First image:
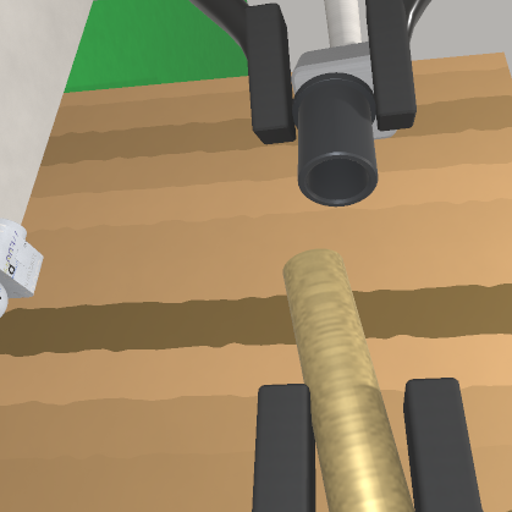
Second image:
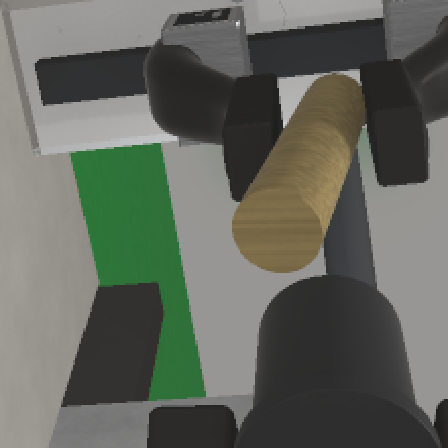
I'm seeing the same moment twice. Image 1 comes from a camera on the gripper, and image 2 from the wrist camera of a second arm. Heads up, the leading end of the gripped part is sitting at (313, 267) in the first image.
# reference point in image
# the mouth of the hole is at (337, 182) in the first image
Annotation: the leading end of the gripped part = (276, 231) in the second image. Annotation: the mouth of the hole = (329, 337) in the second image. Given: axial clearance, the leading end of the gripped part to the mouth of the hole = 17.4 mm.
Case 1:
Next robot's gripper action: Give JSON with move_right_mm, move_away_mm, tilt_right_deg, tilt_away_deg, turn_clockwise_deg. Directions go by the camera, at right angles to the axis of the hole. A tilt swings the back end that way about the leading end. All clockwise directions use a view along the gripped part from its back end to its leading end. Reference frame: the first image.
{"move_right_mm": 5.8, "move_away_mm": -6.5, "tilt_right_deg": -11, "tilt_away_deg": 1, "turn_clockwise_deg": 0}
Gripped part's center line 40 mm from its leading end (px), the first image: (361, 471)
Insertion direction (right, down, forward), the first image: [0.00, -0.78, 0.62]
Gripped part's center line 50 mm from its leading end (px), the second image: (331, 114)
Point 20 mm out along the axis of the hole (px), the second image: (325, 259)
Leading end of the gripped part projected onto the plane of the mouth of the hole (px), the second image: (273, 296)
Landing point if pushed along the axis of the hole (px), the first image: (312, 202)
